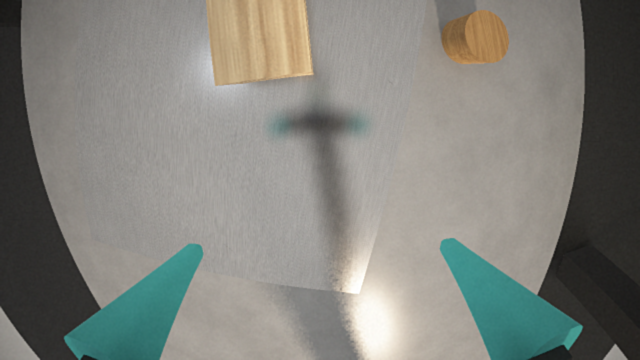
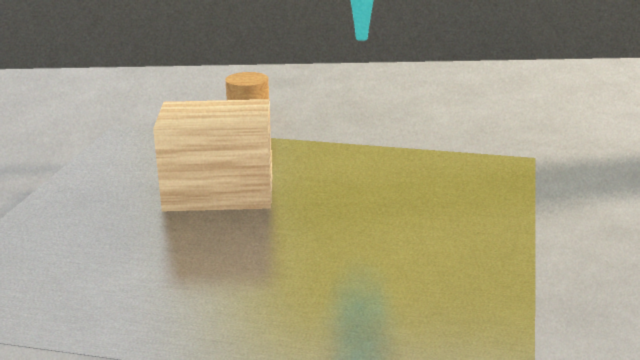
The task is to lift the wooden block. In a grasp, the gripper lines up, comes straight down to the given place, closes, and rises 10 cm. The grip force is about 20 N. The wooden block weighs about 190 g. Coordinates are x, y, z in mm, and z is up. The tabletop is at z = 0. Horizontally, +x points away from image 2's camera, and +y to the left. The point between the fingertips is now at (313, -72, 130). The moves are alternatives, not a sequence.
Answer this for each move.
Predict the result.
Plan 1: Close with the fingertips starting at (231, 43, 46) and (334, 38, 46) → It's held firmly, and lifts cleanly.
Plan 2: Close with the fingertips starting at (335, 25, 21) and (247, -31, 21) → It slips out as the fingers close.
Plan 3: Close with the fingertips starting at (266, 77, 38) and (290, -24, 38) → A finger hits the wooden block on the way in.
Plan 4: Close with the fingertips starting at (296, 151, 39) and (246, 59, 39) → A finger catches its edge, and pushes it aside.
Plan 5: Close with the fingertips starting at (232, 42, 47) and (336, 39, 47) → It's held firmly, and lifts cleanly.
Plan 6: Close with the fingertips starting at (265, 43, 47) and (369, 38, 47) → A finger hits the wooden block on the way in.
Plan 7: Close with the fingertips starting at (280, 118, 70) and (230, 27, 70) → The fingers miss it, and close on air.
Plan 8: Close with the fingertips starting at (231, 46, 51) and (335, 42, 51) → It's held firmly, and lifts cleanly.
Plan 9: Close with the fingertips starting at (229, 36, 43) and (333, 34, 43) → It's held firmly, and lifts cleanly.
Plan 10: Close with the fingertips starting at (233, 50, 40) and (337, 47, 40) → It's held firmly, and lifts cleanly.
